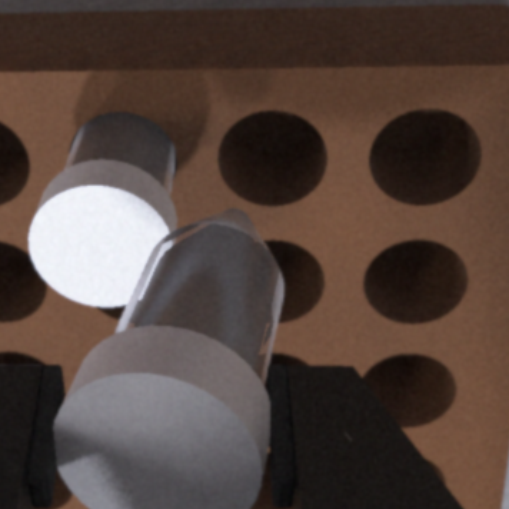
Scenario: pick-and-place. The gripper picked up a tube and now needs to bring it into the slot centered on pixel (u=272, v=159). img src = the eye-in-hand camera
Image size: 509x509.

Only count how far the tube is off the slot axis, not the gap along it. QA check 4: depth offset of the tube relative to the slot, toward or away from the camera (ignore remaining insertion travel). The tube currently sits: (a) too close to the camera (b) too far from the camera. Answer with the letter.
a

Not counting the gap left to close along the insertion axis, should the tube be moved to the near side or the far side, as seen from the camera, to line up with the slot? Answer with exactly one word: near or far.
far

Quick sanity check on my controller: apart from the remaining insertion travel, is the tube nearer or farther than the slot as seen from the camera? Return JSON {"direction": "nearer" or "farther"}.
{"direction": "nearer"}

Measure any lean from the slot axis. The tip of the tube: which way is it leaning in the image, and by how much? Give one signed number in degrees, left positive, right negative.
-8°

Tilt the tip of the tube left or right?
Left

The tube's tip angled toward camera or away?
away

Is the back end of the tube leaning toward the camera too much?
Yes

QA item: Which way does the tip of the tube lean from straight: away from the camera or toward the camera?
The tip leans 2° away from the camera.

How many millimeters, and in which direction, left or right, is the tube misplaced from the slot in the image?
5 mm, left

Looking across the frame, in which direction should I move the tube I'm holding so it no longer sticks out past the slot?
To the right.

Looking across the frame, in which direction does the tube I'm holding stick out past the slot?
To the left.
